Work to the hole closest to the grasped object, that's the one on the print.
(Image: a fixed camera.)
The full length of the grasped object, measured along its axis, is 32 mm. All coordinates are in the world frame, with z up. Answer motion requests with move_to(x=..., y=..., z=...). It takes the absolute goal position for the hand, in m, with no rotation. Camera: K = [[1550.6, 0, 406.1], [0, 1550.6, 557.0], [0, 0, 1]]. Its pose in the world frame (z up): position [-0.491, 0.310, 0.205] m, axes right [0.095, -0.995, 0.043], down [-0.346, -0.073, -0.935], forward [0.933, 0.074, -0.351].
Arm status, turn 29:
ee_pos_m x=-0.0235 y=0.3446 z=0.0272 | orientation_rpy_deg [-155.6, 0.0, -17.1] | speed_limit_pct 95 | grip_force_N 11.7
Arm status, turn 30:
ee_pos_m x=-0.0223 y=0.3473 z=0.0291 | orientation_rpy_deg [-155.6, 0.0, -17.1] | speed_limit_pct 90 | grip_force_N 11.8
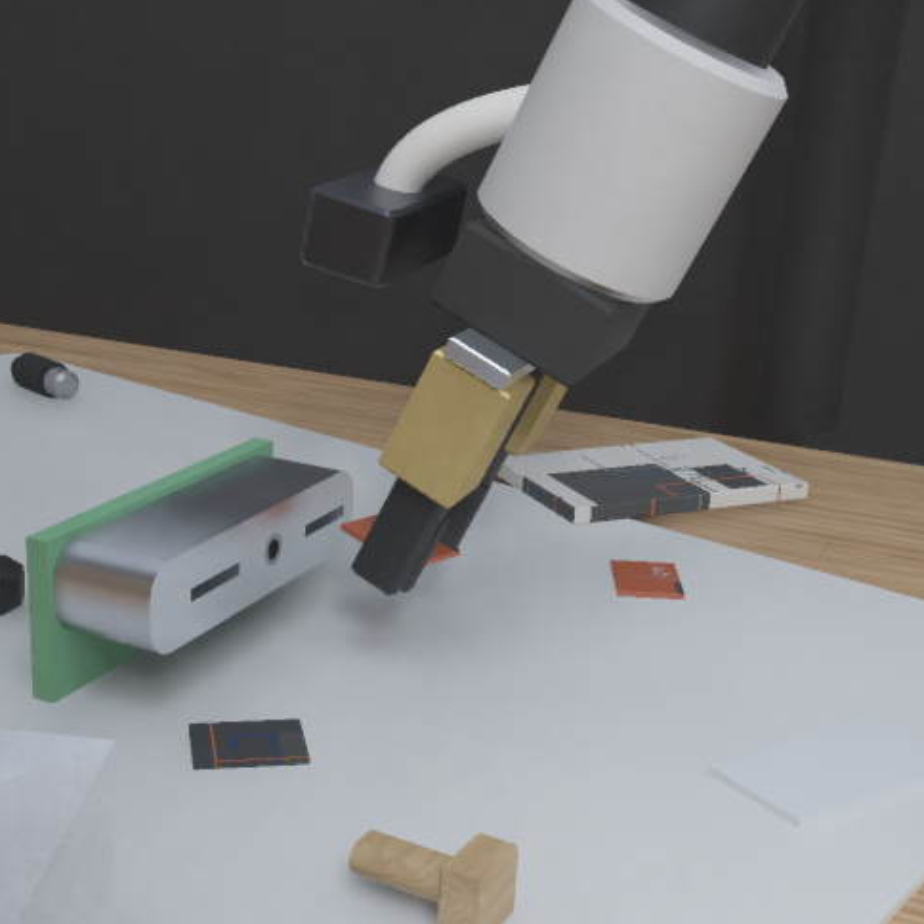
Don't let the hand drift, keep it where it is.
move_to(x=-0.0223, y=0.3473, z=0.0291)
